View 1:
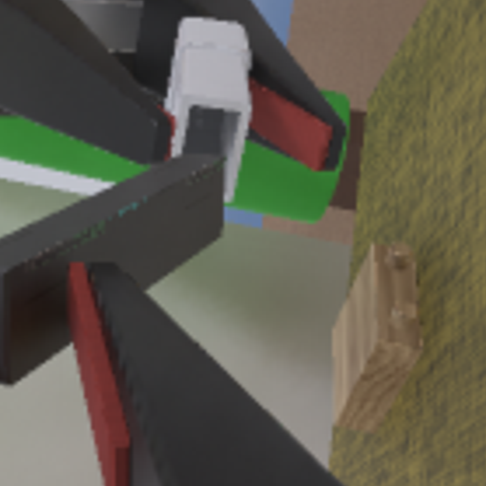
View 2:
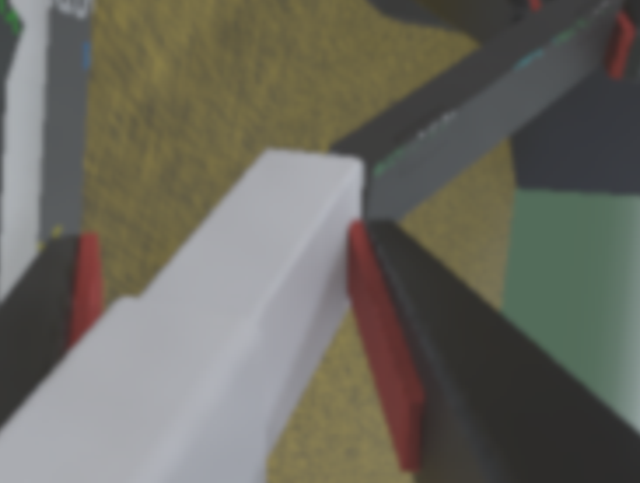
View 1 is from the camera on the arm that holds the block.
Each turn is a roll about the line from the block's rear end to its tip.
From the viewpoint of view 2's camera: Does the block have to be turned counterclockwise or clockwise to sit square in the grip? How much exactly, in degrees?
Clockwise, 3°
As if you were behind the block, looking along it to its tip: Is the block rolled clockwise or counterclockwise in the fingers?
Clockwise
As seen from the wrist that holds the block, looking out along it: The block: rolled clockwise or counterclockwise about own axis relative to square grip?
Clockwise
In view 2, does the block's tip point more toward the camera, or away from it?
Toward
